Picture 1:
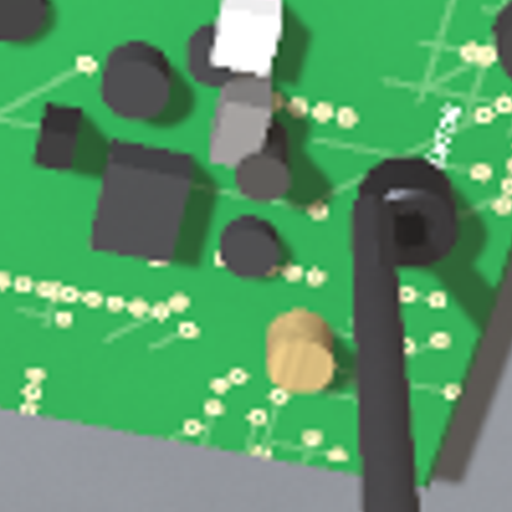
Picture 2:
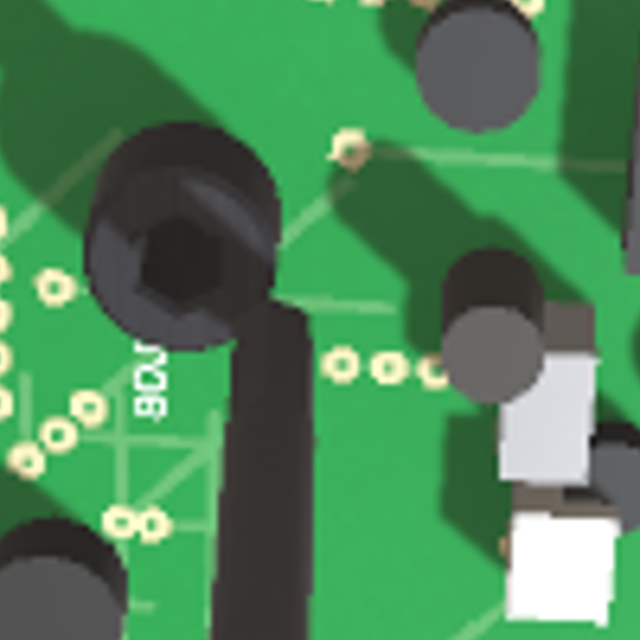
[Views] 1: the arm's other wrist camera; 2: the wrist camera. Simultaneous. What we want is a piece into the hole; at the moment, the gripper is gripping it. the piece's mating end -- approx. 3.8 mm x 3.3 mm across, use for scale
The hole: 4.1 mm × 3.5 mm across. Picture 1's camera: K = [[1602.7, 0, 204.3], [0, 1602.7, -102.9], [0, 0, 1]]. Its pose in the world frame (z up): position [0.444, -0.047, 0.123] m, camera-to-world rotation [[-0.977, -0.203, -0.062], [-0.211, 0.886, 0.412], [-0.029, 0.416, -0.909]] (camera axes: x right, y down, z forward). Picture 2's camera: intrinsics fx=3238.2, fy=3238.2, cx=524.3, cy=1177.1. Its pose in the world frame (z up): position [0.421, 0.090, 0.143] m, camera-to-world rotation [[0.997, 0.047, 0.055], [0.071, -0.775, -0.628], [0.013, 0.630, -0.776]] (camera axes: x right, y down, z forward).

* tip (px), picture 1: [370, 210]
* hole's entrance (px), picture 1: [410, 232]
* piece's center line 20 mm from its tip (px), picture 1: [381, 370]
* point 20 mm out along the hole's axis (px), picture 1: [434, 394]
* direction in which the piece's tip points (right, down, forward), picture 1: [0.06, -0.41, 0.91]
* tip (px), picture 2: [274, 333]
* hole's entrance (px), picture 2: [178, 265]
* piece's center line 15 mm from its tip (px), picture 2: [266, 495]
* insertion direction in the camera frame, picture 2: [-0.01, -0.63, 0.78]
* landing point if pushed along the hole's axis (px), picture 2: [275, 321]
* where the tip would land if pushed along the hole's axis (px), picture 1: [370, 201]

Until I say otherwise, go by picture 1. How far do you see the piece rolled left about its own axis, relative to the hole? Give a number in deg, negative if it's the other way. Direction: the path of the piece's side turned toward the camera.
7

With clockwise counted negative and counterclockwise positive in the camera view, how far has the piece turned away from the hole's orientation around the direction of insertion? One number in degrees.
+7°

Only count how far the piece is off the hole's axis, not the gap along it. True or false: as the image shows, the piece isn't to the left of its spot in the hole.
False

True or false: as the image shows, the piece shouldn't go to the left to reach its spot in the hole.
True

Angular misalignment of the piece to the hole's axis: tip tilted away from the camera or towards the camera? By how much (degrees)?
0°

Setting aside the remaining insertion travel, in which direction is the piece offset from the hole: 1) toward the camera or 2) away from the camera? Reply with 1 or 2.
1

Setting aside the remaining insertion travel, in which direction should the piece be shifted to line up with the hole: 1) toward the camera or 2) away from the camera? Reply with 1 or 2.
2

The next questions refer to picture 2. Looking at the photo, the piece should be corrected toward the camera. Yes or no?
Yes

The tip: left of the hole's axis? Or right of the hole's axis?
right

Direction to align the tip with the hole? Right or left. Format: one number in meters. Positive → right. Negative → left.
-0.0045
